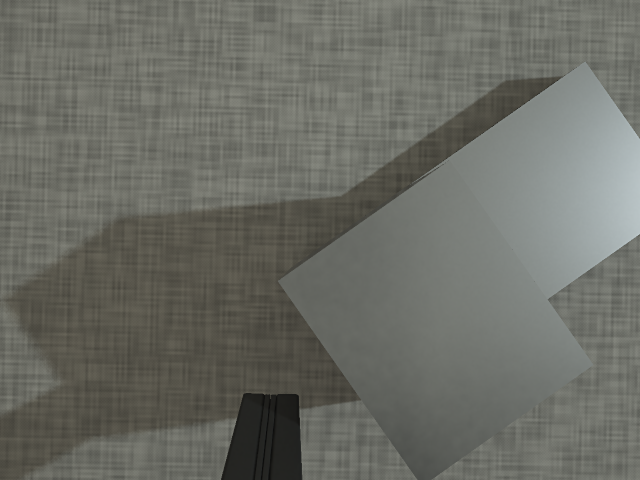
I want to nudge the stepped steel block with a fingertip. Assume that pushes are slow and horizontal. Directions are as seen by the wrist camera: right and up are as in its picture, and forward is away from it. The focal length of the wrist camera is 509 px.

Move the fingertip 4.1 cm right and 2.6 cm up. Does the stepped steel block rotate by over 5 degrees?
No

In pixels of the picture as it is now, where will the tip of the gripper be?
(442, 299)

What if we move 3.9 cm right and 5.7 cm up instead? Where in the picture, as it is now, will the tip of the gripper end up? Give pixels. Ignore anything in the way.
(434, 171)

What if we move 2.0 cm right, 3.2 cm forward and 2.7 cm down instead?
(346, 465)

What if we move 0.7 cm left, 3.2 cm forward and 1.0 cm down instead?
(257, 408)

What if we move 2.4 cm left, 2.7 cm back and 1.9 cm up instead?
(130, 359)
